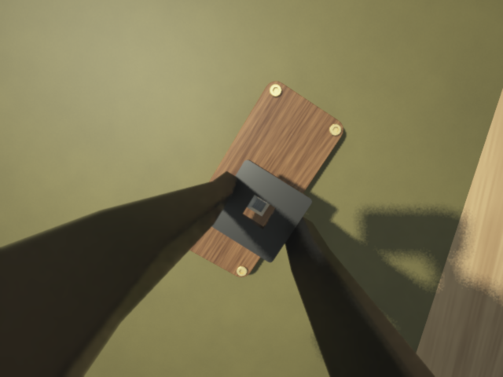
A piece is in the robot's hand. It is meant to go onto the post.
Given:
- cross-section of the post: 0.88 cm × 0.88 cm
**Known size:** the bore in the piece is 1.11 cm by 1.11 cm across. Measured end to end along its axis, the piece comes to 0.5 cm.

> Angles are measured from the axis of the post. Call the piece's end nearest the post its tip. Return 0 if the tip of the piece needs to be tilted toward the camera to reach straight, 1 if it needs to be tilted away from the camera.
0
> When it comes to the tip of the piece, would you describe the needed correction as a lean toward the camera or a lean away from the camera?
Toward
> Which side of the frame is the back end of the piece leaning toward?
Left
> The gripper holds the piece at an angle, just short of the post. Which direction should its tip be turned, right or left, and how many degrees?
Left, 6 degrees
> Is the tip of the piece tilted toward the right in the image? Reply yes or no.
yes
